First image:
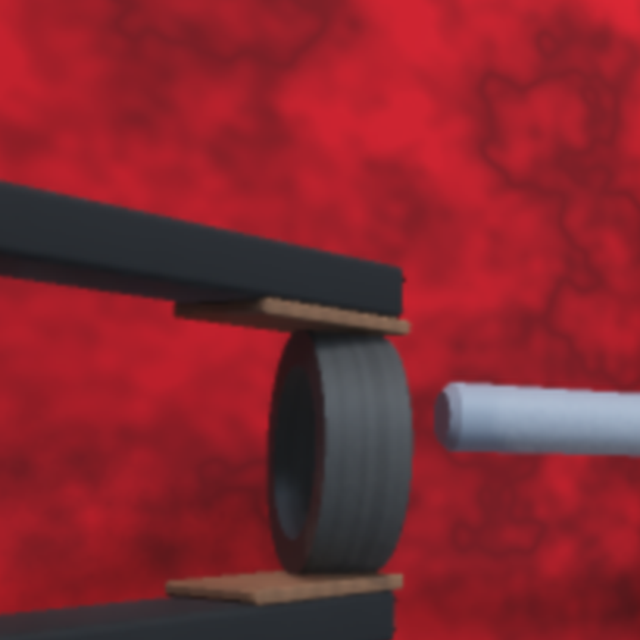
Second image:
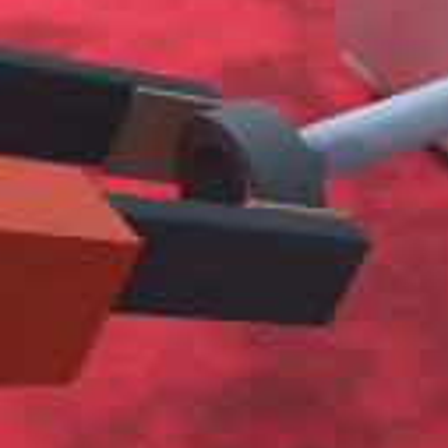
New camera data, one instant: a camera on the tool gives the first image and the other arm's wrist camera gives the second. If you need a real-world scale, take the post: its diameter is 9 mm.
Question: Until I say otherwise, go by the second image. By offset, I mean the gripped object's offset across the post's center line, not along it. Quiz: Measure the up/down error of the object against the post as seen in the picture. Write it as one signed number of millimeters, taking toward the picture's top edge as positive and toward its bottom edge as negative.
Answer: -3.3 mm
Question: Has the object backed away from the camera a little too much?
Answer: No
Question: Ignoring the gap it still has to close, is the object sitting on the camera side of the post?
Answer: Yes
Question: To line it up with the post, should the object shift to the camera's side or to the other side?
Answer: the other side
